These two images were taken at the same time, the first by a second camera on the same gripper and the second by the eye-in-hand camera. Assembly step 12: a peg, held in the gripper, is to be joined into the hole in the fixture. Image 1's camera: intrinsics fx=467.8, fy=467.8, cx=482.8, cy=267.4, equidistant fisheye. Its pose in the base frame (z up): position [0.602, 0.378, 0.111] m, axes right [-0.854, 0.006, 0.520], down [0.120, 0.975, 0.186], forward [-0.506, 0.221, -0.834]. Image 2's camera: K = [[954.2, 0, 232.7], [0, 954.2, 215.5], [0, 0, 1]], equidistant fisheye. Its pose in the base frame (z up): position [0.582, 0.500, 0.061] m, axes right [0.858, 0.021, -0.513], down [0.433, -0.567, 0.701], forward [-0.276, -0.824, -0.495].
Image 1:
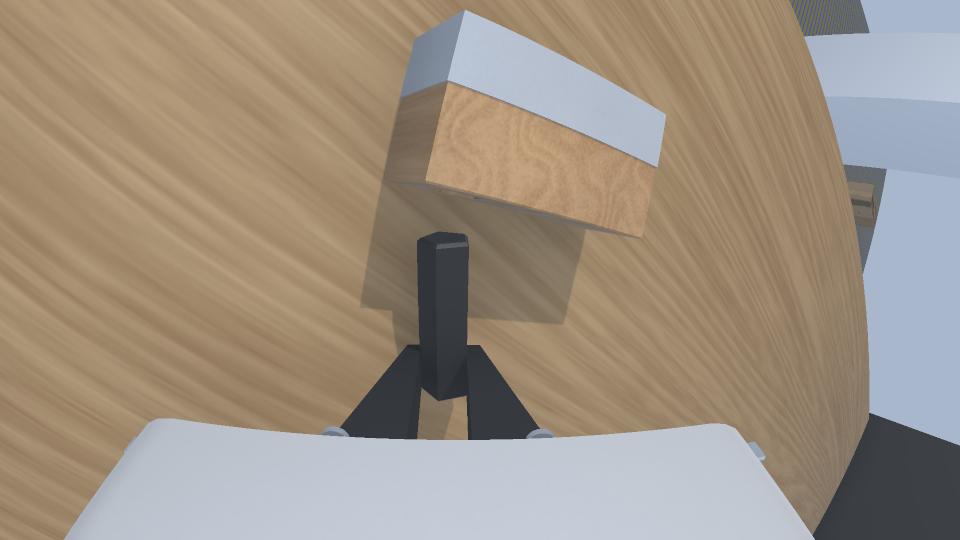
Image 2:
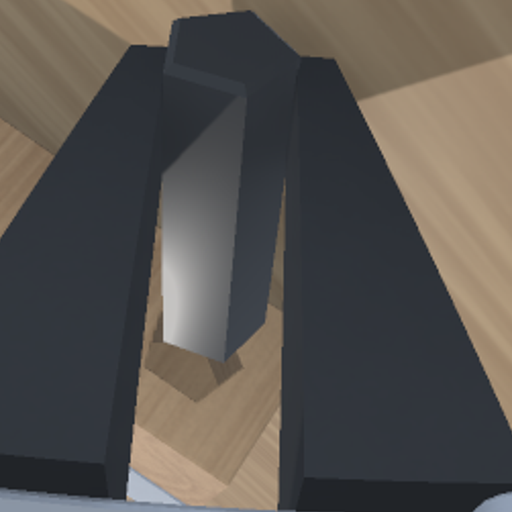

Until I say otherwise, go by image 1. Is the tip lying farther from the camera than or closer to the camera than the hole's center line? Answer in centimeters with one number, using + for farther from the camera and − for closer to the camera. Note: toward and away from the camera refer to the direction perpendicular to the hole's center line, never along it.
0.02
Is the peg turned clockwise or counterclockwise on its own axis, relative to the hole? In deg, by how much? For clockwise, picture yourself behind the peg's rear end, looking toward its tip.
8.3° counterclockwise
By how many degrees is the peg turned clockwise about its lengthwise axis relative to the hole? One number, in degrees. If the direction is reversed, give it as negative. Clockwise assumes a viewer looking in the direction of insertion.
-8.3
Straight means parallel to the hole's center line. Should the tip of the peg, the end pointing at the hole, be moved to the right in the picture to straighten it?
Yes
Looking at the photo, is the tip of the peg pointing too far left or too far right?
It's pointing too far left.
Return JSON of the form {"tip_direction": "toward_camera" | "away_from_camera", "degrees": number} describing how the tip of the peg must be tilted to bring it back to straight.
{"tip_direction": "away_from_camera", "degrees": 14.4}
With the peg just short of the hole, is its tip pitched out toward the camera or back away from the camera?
Out toward the camera
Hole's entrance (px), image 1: (454, 193)
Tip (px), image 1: (445, 237)
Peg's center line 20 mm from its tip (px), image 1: (445, 313)
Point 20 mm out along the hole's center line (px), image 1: (437, 275)
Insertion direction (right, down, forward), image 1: [0.21, -0.97, -0.09]
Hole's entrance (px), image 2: (193, 350)
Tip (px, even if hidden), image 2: (210, 322)
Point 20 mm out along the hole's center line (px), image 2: (228, 296)
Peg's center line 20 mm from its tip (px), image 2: (216, 215)
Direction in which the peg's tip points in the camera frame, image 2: [-0.05, 0.67, 0.74]
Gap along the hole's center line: 1.07 cm
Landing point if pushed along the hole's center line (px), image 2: (193, 349)
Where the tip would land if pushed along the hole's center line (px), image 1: (454, 193)
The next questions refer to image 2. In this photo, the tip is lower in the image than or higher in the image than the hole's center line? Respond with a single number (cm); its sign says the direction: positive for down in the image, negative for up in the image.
-0.02
